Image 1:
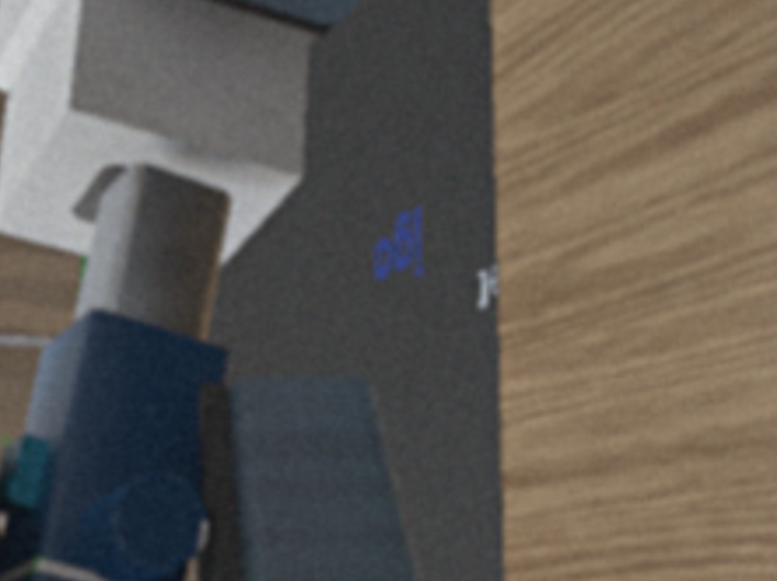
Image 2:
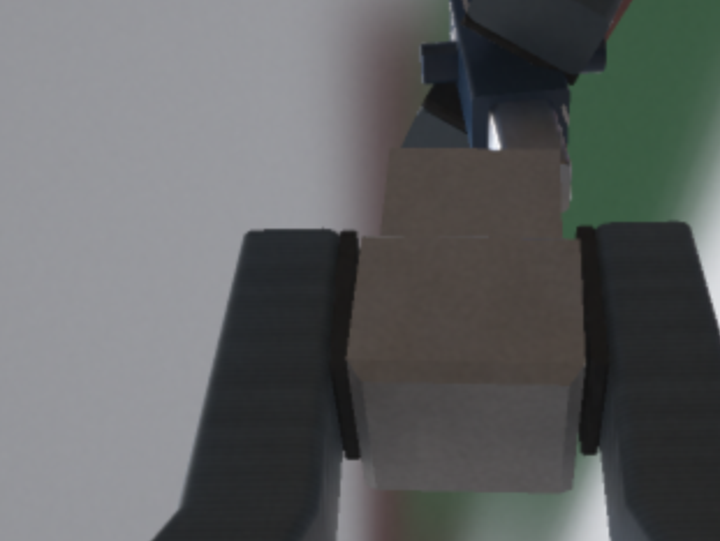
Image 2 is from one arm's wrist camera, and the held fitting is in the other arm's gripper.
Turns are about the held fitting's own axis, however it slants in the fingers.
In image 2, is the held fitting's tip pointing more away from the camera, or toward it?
Toward
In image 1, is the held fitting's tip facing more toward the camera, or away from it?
Away
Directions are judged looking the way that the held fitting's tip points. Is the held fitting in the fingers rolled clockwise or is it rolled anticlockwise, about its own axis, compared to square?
Clockwise
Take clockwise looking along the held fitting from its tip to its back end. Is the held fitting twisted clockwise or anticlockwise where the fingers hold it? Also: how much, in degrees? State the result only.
20° anticlockwise
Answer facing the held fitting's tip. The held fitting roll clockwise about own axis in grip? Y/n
No
